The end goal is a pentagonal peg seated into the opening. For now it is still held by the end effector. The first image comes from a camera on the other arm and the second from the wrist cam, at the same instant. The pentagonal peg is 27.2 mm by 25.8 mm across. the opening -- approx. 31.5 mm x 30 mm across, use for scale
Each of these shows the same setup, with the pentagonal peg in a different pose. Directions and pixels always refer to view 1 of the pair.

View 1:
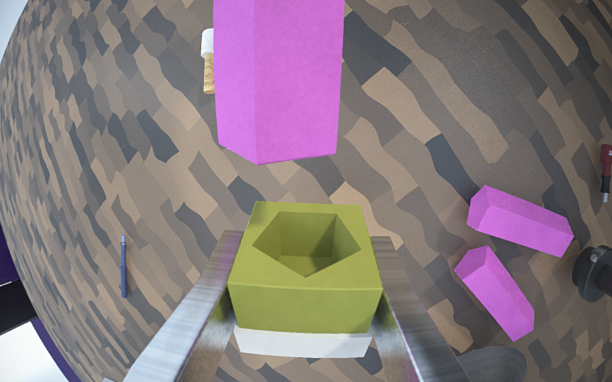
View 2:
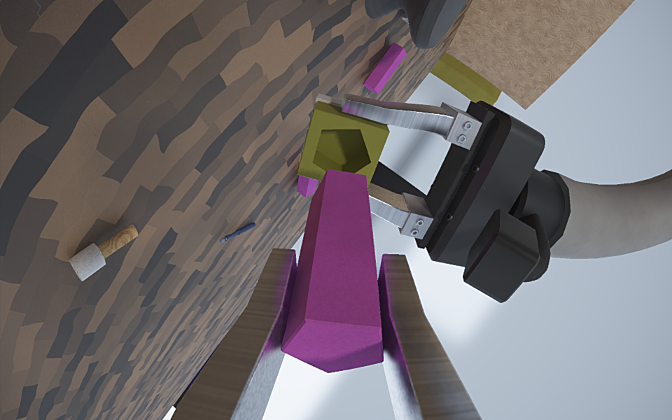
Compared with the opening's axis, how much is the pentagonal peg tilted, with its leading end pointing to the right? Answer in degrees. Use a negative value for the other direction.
0
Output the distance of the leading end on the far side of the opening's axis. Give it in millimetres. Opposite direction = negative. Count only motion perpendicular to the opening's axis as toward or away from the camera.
-3.1
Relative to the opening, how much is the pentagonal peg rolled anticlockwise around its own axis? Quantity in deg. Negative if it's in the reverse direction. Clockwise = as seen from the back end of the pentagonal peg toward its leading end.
-10
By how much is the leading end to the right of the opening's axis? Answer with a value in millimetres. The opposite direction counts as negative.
-7.5
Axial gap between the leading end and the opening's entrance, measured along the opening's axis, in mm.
29.8 mm

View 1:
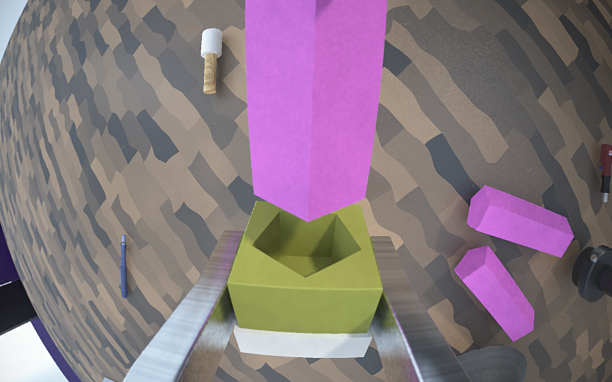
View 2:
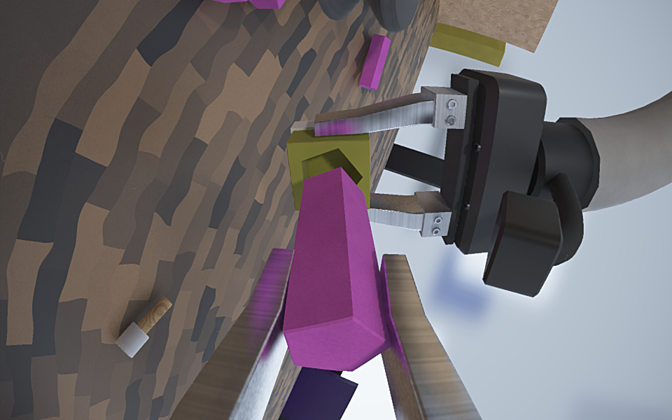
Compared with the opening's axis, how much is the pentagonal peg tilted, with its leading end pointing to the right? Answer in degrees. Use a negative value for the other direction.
0
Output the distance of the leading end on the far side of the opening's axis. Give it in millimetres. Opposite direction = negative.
-2.0
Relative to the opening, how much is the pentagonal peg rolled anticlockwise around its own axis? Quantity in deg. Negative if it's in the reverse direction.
0
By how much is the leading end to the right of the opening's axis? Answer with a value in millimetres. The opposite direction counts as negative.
0.2
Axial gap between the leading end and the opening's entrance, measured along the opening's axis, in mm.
17.4 mm

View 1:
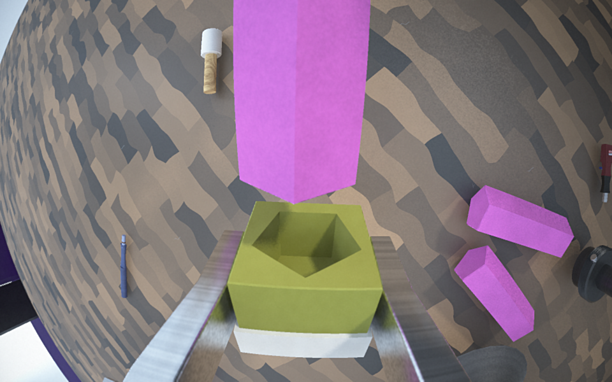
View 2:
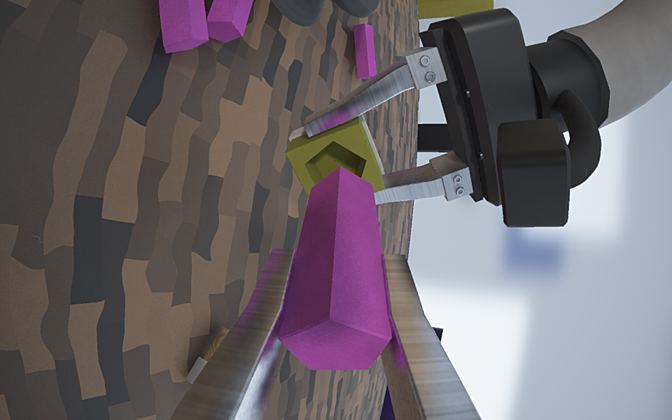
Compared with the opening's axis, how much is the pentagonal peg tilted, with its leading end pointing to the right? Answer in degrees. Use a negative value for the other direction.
0
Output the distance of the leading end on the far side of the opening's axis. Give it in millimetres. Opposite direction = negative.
-2.8
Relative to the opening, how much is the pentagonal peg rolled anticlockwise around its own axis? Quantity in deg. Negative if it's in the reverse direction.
0
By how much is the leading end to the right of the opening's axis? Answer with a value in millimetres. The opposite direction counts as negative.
-2.9
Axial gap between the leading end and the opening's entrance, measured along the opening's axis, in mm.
21.4 mm

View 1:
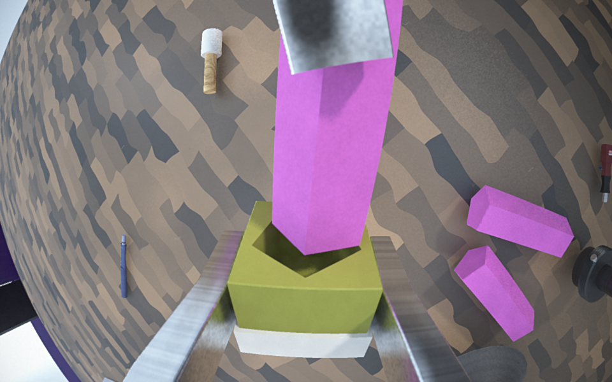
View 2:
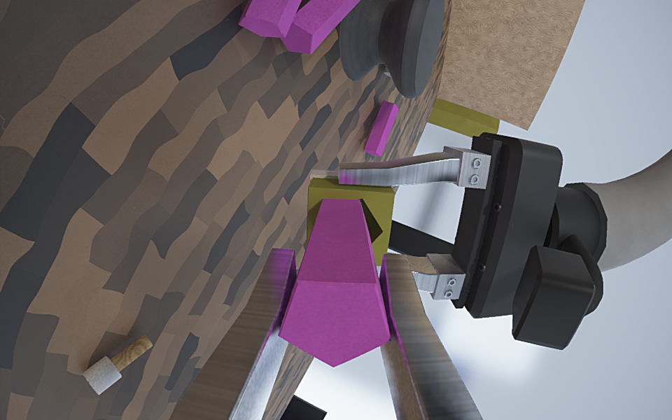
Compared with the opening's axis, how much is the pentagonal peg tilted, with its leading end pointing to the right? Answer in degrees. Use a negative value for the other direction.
-3
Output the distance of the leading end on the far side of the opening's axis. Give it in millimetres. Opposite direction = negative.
4.1
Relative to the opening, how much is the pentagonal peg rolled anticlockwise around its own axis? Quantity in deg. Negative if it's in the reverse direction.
-16
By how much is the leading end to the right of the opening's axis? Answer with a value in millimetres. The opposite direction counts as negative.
3.3
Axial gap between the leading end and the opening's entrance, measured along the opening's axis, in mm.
0.8 mm

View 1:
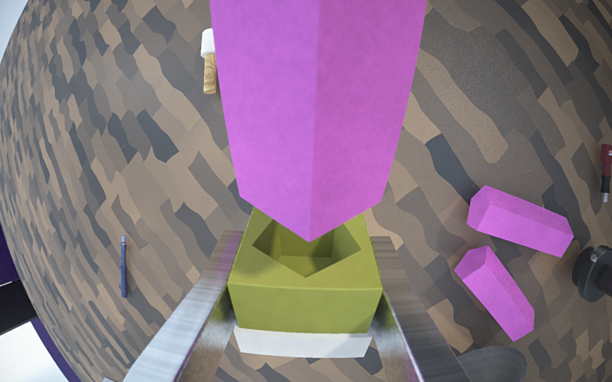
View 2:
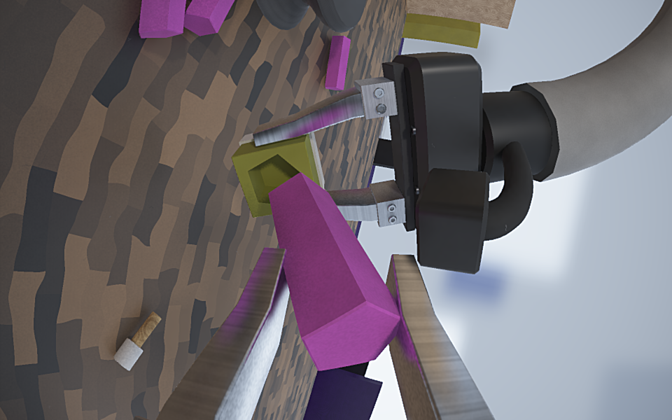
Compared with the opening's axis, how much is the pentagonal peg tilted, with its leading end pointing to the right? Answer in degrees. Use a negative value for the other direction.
0
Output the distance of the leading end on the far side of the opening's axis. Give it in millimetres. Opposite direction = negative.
-14.7
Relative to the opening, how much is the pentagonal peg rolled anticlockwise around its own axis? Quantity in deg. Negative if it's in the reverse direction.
0
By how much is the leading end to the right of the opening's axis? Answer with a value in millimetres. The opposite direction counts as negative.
0.4
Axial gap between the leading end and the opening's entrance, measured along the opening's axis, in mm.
25.0 mm

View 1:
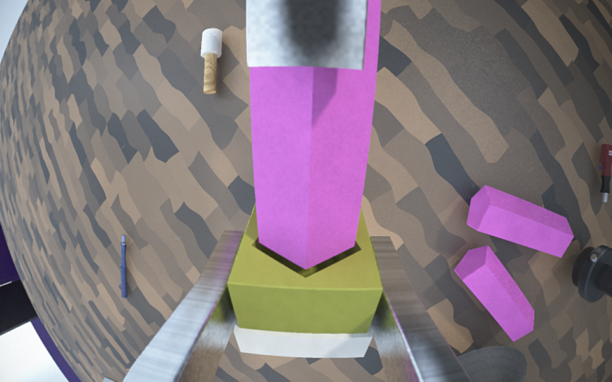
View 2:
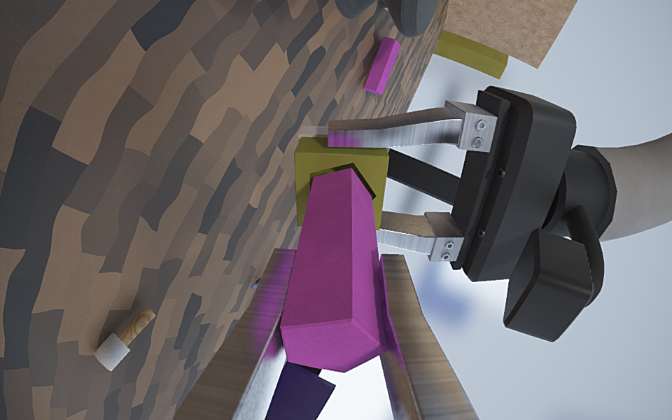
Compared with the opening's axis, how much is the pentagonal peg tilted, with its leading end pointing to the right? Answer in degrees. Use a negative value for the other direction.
0
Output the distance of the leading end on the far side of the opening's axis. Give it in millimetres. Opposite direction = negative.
0.0
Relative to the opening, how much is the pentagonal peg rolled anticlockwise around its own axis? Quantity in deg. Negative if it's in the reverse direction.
0
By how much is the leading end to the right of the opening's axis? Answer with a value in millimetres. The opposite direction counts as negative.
0.0
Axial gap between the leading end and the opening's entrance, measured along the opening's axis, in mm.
0.1 mm
